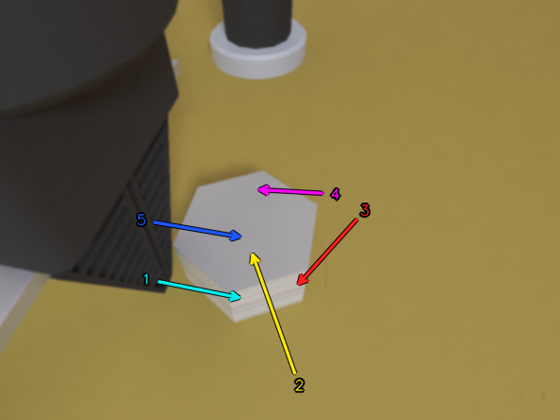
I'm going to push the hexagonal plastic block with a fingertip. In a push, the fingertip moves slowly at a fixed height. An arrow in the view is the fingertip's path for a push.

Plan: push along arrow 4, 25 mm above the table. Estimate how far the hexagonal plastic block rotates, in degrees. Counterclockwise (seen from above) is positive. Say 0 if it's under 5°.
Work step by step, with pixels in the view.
The push goes from (322, 193) to (259, 189).
In the view, it goes mostly left.
The center of mass is at (249, 243). Projected to the push's height, it's at (248, 235).
The push's line passes above the center of mass.
Pushing left, above the center of mass, turns it counterclockwise.
Answer: 24
